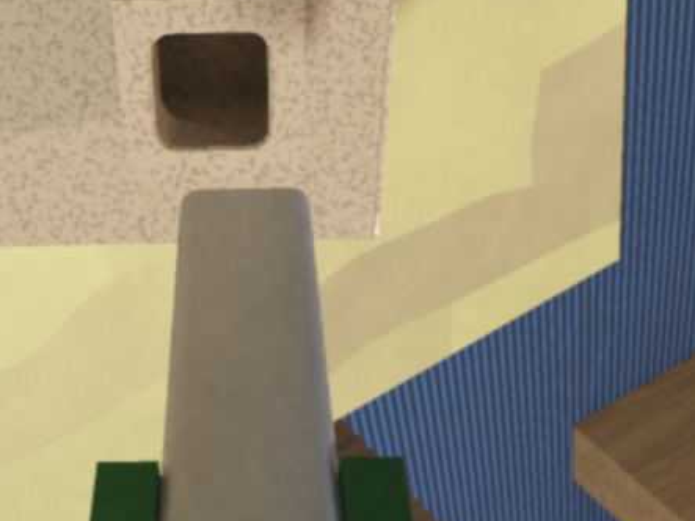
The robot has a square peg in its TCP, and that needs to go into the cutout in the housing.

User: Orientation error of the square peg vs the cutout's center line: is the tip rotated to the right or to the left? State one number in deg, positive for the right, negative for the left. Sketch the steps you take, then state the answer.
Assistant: Tip at [245, 243]
50 mm back along its center line: [249, 455]
If it were straight, that would be at [249, 461]
The difference has a component of 0.5 px to the left
At about 8.35 px/mm, that's 0.5 / 8.35 = 0.1 mm
Its back end leans asin(0.1 / 50) = 0° that way
=> 0

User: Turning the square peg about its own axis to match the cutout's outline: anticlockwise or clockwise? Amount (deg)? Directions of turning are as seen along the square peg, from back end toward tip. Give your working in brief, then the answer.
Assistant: Across its tip, its midline runs from [190, 244] to [301, 242]
Matched to the cutout, that would run from [190, 244] to [301, 242]
So it's rolled about 0°
=> 0°

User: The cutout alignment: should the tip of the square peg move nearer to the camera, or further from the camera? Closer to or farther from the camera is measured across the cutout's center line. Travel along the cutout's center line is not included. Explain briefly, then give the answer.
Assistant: Tip at [245, 243], cutout at [211, 92]
Gap along the axis ≈ 38.0 mm
Pushed straight in, it lands at [243, 130]
Its miss has a component of 37.6 px further from the camera
Scale that way ≈ 5.59 px/mm
Offset = 37.6 / 5.59 = 6.7 mm
=> nearer

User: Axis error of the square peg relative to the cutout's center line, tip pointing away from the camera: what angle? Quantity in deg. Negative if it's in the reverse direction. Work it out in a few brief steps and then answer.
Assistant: If it were straight, the square peg would be seen about 30° from end-on
It's seen about 29° from end-on
Its back end leans 30 - 29 = 1° nearer to the camera, so its tip points further from the camera
=> +1
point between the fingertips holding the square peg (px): [250, 520]
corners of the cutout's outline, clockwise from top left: [149, 35], [269, 32], [269, 146], [157, 148]
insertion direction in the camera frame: [-0.01, -0.70, 0.71]
